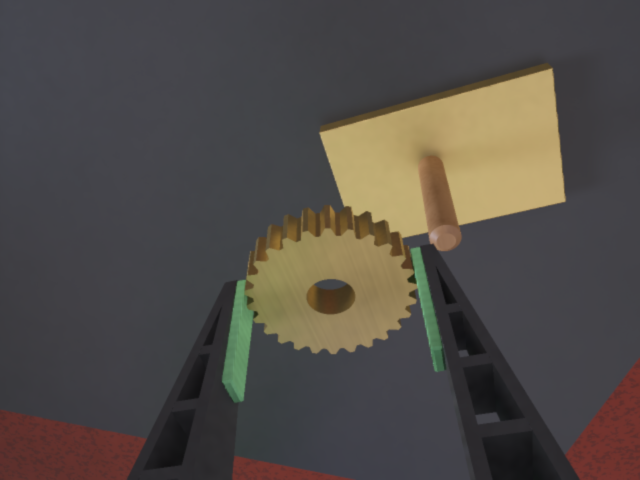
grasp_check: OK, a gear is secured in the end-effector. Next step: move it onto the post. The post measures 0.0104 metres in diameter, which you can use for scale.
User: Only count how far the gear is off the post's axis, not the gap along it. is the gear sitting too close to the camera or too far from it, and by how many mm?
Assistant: too close to the camera, 21.2 mm
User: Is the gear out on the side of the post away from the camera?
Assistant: No
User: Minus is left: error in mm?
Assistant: -33.5 mm
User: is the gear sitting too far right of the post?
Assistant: no
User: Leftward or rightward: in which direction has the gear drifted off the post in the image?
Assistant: Leftward
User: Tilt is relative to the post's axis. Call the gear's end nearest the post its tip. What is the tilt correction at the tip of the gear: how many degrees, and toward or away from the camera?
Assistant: 5° away from the camera
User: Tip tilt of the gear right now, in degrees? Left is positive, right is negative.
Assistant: +4°
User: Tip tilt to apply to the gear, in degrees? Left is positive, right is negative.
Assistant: -4°
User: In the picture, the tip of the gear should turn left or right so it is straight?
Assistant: right
